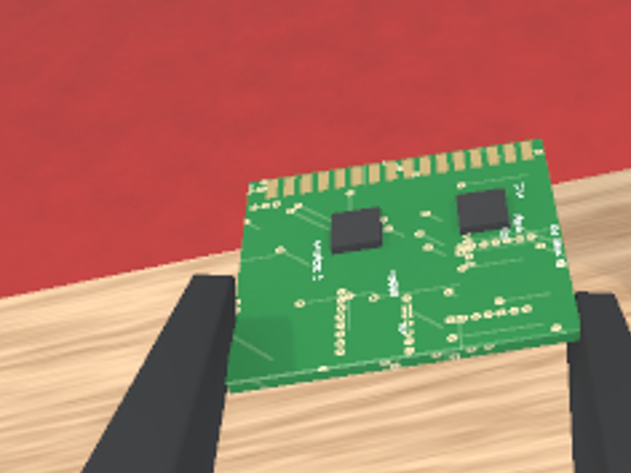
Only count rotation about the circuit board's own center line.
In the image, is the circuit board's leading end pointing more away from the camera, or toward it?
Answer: away
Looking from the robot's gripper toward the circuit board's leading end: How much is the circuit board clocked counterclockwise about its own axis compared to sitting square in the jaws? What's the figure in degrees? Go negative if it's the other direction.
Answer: 11
